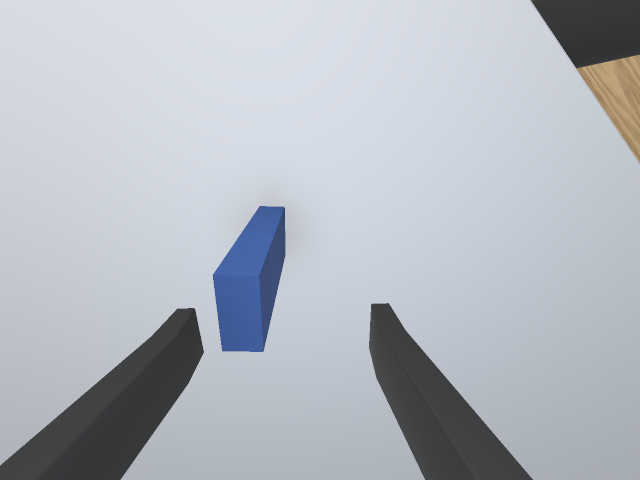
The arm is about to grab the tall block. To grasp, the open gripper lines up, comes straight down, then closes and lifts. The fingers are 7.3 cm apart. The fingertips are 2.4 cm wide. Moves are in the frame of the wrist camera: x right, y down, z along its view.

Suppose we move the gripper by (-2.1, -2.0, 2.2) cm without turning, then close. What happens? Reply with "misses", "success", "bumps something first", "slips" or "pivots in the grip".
success

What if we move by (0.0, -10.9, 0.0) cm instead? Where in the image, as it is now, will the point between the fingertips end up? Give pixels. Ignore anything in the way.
(285, 75)

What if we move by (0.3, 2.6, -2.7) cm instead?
(285, 430)
